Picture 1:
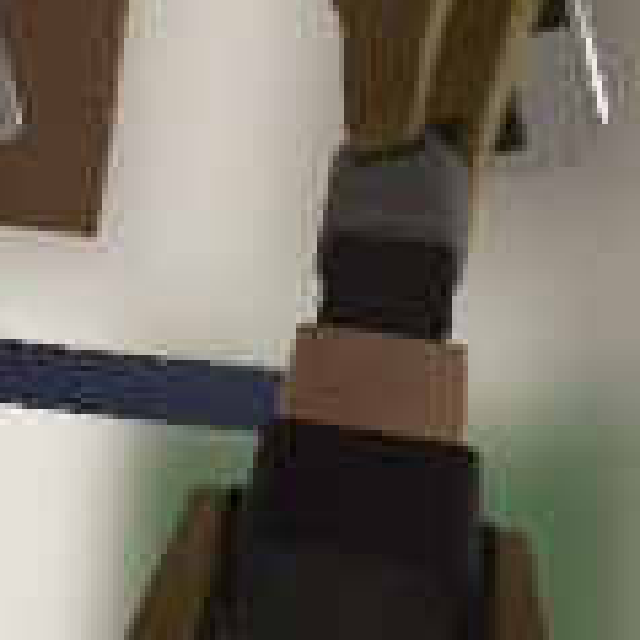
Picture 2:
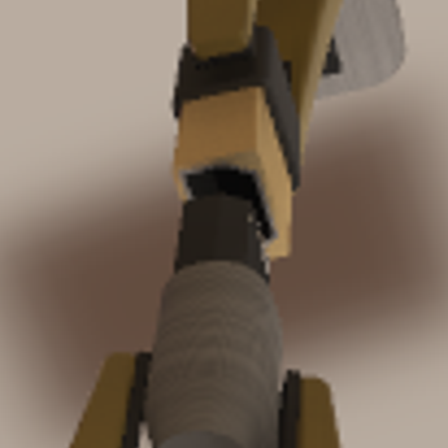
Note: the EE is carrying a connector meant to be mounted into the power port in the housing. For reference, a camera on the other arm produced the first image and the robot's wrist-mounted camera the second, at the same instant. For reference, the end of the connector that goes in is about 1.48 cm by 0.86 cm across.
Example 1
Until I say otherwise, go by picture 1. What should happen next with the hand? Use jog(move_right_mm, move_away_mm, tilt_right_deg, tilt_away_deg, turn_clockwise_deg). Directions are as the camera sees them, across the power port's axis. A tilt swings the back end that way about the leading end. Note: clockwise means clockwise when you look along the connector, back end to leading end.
jog(0.0, -0.1, 0, 0, 0)
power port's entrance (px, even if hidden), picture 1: (375, 380)
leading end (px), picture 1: (379, 348)
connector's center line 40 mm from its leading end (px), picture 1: (398, 169)
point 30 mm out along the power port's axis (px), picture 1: (392, 234)
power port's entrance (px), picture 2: (231, 212)
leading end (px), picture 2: (230, 236)
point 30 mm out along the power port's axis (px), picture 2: (219, 354)
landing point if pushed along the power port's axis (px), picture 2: (232, 212)
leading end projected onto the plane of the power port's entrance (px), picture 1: (375, 380)
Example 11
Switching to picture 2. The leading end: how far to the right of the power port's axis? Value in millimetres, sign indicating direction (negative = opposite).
0.1
